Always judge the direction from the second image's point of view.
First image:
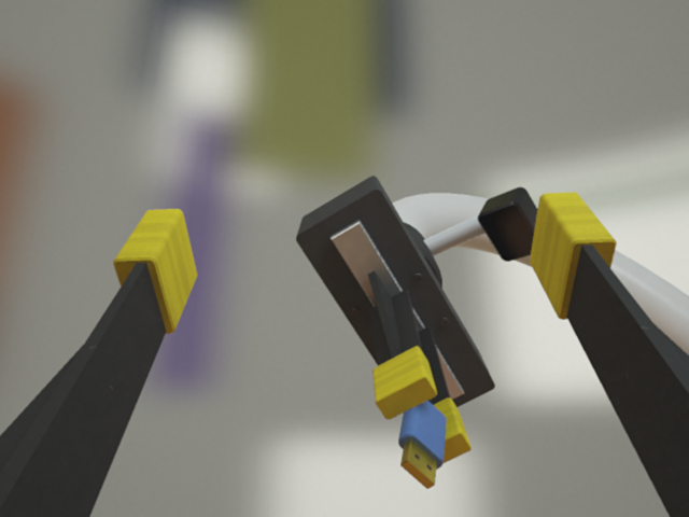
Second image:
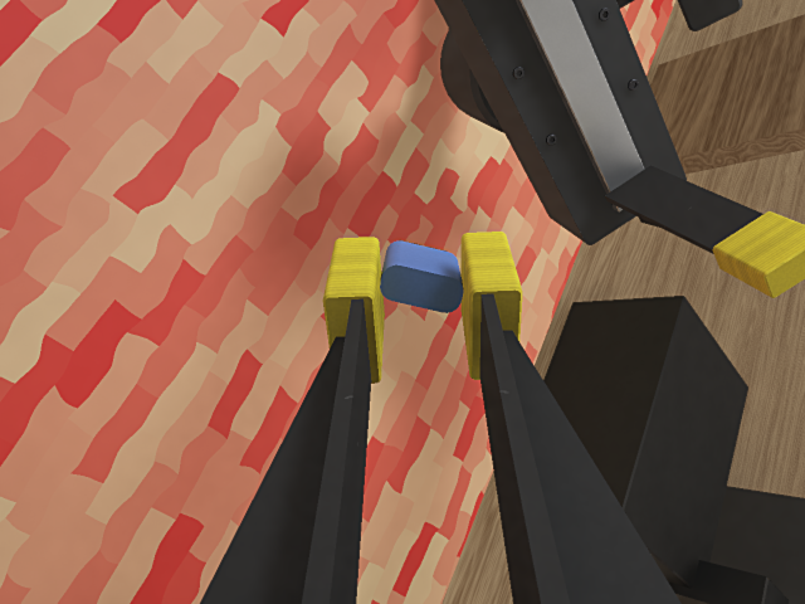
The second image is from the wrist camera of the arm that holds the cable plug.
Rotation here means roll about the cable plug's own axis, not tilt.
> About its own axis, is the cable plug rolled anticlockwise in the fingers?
No

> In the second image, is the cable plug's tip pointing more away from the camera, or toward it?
Away

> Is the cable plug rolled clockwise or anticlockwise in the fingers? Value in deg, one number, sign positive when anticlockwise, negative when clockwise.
-16
